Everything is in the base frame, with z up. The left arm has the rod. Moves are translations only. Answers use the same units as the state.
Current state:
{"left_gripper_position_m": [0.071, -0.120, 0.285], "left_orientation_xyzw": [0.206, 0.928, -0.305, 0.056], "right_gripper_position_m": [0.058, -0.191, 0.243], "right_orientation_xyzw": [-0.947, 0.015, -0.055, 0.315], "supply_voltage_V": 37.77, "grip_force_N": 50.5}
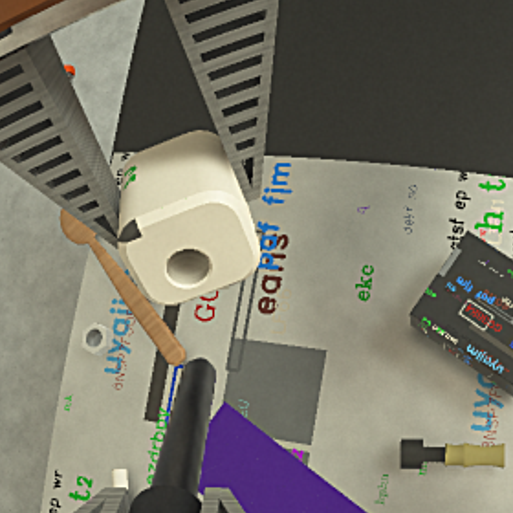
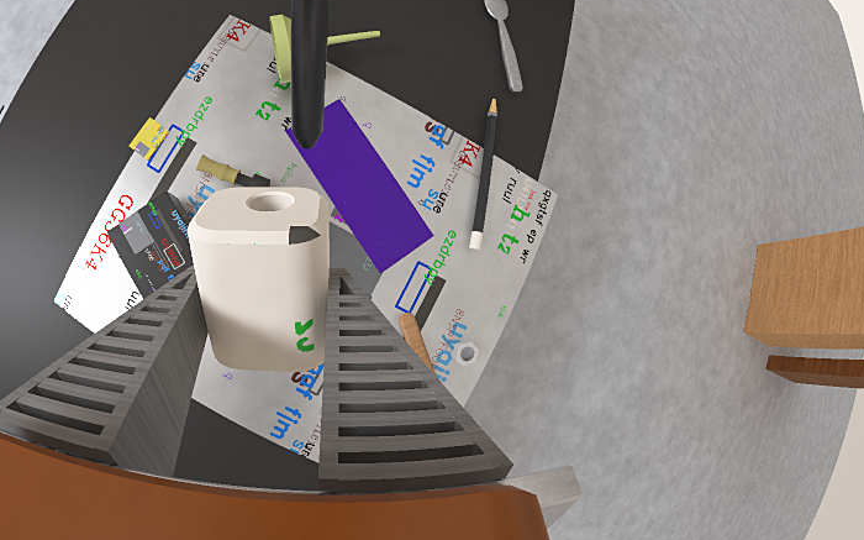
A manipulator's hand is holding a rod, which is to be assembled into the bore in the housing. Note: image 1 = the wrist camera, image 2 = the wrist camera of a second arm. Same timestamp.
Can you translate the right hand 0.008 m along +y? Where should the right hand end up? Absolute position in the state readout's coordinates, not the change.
[0.058, -0.183, 0.243]
